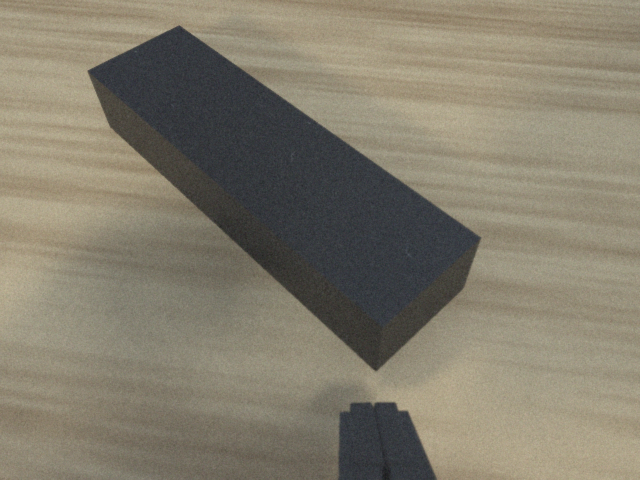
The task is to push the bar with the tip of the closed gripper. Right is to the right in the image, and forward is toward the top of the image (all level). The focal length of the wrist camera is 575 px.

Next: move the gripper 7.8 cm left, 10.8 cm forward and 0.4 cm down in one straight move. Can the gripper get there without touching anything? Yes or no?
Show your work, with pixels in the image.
Path of the gripper's tip: (373, 425) to (116, 105)
Height above the table: 1.6 cm to 1.2 cm
After 6.7 cm, a finger hits the bar at (239, 214).
Answer: No
